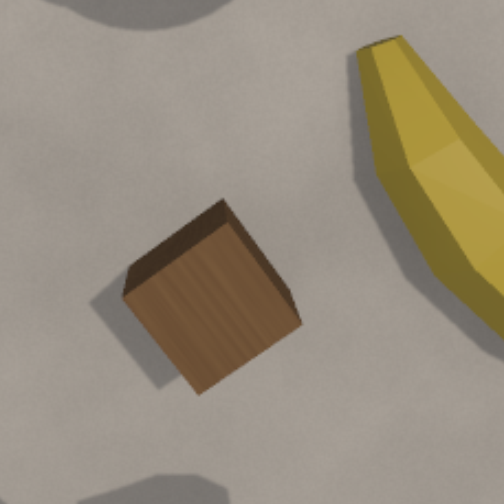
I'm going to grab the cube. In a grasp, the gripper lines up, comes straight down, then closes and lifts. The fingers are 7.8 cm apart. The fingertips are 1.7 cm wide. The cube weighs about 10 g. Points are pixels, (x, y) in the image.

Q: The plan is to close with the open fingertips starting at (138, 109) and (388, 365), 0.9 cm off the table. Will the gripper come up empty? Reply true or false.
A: false
